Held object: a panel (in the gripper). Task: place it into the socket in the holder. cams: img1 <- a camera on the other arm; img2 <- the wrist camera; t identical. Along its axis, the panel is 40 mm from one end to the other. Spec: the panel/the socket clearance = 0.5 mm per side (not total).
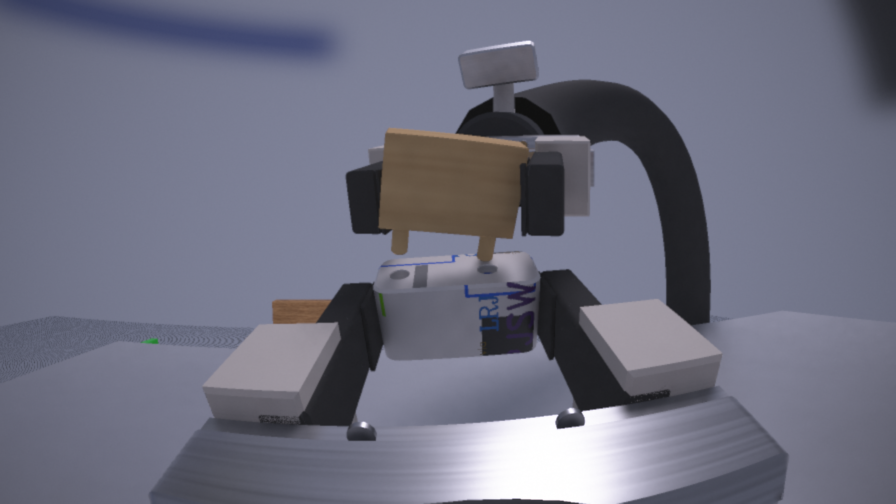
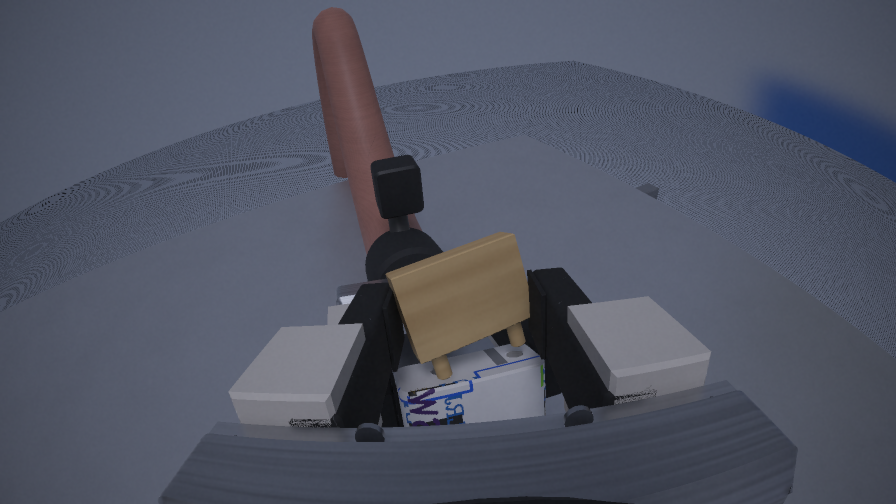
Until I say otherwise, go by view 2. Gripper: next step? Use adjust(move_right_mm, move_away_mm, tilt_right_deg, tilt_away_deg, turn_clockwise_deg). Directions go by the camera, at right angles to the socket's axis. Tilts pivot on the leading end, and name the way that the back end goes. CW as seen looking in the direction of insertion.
adjust(-1.7, 5.5, 10, 2, 3)

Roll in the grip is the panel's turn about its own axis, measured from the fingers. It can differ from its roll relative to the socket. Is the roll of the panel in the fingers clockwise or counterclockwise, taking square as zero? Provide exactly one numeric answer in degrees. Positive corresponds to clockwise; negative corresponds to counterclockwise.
-18
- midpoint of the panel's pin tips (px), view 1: (442, 255)
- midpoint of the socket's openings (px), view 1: (443, 271)
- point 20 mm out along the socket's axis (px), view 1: (438, 213)
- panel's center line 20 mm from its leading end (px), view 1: (449, 198)
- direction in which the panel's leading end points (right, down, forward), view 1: [-0.12, 0.90, 0.42]
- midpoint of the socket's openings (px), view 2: (478, 362)
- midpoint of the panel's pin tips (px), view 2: (482, 360)
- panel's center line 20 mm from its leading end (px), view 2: (467, 309)
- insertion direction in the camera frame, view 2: [0.12, 0.98, 0.17]
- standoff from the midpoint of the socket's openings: 3.1 mm
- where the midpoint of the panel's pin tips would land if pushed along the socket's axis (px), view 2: (483, 368)
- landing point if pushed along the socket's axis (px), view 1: (442, 264)

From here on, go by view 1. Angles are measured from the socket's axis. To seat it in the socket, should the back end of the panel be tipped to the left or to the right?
left
